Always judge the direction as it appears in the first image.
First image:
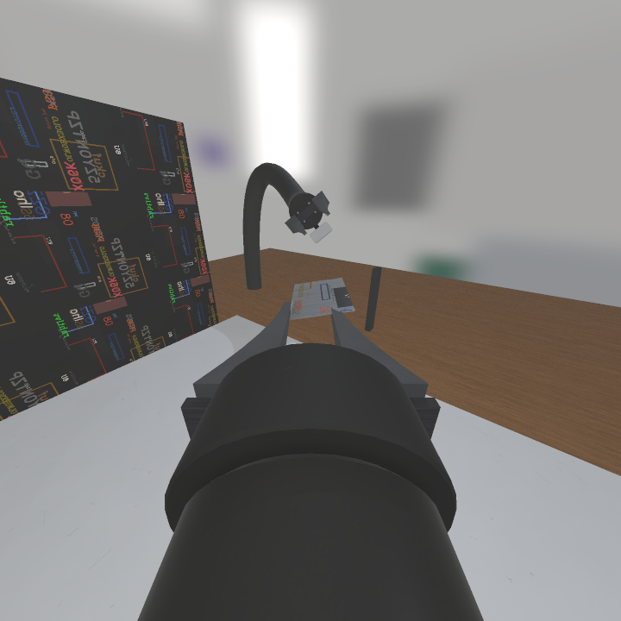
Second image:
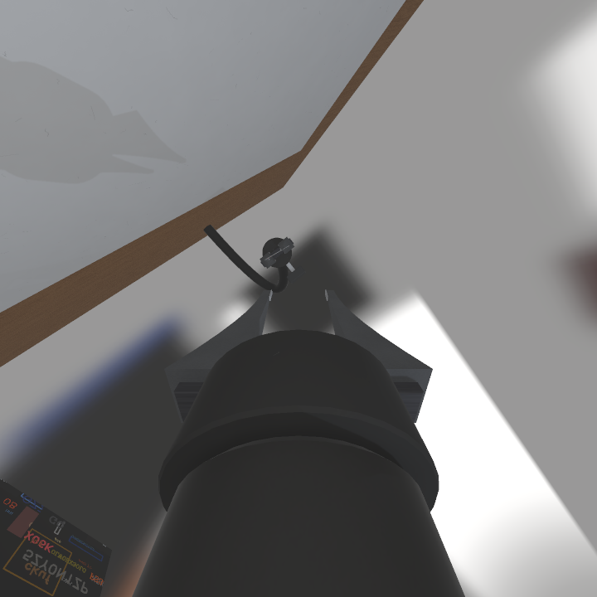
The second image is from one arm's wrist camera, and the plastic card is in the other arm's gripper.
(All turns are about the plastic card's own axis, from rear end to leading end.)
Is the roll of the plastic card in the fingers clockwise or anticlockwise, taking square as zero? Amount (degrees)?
anticlockwise, 9°
